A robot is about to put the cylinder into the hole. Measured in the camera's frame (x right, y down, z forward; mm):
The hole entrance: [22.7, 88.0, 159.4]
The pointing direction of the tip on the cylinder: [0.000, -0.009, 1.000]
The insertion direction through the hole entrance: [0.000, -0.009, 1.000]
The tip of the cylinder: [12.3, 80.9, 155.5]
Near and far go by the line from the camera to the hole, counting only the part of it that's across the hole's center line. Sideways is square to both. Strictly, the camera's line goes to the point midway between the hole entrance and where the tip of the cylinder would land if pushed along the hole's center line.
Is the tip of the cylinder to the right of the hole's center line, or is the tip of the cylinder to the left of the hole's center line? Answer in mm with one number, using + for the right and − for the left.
-8.7

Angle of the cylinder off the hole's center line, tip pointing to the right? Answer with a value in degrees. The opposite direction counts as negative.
0

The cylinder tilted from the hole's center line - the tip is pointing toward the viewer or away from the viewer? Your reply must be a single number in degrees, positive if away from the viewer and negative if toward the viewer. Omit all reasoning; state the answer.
0

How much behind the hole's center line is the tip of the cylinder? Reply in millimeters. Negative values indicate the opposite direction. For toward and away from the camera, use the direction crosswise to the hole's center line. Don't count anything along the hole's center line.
-9.1
